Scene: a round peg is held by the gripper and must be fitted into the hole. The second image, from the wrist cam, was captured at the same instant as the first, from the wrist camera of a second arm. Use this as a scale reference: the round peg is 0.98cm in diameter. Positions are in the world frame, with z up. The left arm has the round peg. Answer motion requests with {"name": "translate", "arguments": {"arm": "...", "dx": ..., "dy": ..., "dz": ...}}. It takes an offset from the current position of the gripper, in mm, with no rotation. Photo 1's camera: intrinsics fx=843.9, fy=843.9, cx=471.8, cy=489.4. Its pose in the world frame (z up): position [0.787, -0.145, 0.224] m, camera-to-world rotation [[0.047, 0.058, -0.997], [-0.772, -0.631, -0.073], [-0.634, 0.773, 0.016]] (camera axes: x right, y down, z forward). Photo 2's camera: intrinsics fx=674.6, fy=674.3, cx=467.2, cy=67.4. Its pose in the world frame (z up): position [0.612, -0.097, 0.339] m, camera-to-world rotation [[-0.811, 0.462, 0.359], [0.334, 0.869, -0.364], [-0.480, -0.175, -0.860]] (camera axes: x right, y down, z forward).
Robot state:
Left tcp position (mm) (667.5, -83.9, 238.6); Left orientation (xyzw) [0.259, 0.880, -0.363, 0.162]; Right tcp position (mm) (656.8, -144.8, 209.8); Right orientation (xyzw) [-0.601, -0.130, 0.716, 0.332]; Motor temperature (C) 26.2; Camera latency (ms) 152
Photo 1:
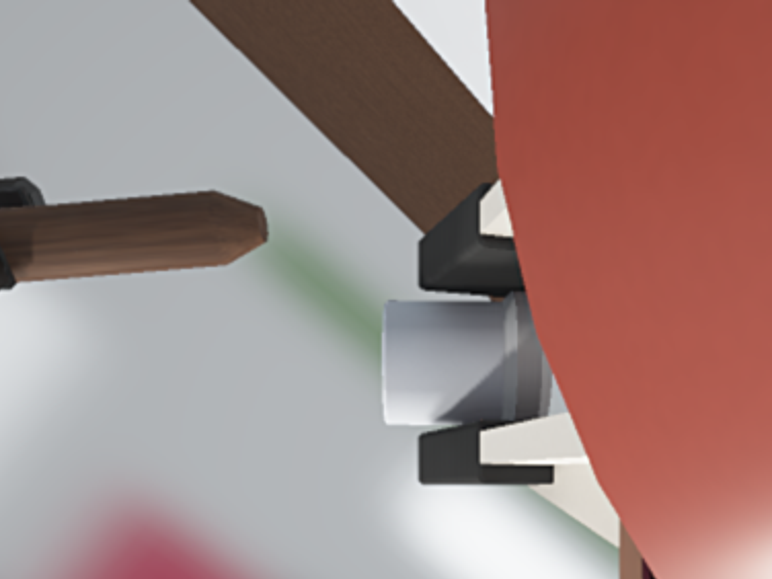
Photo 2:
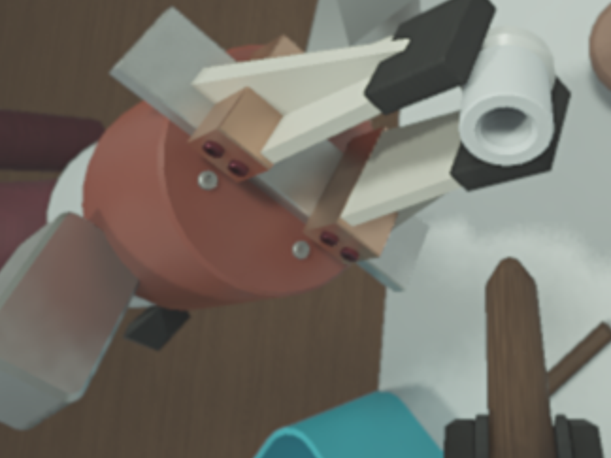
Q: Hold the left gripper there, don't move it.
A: {"name": "translate", "arguments": {"arm": "left", "dx": 0.0, "dy": 0.0, "dz": 0.0}}
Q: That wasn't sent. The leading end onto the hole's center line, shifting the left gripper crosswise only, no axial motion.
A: {"name": "translate", "arguments": {"arm": "left", "dx": -11.0, "dy": -11.1, "dz": 13.5}}
